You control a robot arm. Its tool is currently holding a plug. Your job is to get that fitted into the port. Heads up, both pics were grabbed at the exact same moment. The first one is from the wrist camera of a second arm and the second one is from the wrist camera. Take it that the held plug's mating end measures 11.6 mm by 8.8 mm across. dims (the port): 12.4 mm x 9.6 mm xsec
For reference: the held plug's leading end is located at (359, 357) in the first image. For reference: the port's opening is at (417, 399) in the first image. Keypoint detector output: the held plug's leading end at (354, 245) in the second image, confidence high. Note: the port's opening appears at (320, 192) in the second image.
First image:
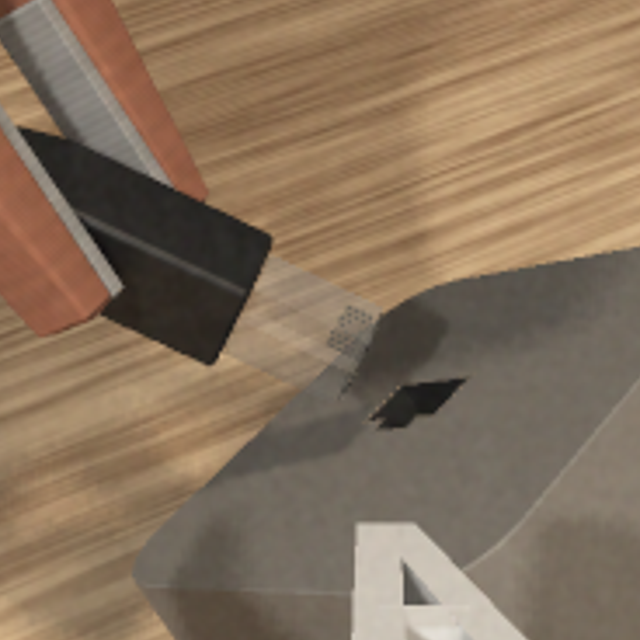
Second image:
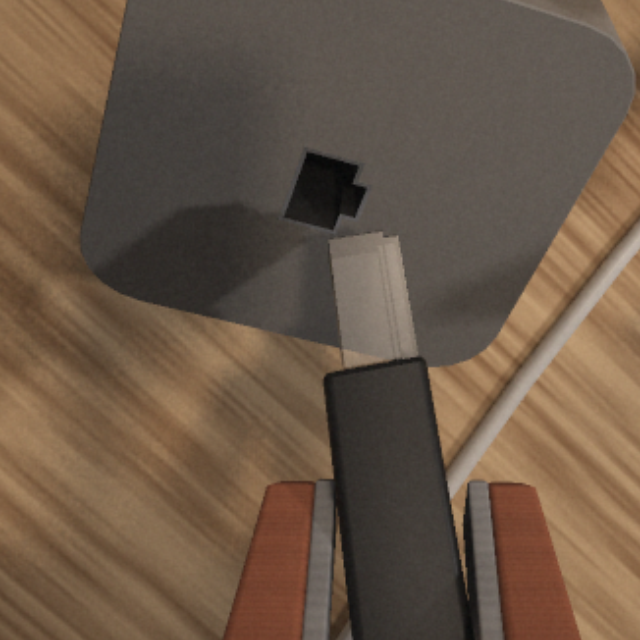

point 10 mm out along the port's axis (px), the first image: (376, 333)
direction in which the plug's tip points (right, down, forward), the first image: [0.90, 0.43, 0.07]
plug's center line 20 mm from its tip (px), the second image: (378, 416)
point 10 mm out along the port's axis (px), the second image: (313, 243)
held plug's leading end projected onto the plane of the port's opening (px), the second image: (358, 193)
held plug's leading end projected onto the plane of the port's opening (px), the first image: (401, 424)
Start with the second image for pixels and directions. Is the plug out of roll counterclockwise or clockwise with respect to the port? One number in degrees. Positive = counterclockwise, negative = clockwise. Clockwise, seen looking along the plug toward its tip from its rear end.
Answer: 17.4
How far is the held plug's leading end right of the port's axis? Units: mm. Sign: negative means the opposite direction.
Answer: 5.3
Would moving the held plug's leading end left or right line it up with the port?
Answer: left
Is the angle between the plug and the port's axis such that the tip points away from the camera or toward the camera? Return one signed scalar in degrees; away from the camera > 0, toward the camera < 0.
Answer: -31.8
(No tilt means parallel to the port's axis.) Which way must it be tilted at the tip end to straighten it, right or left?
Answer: right
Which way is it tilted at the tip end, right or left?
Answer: left
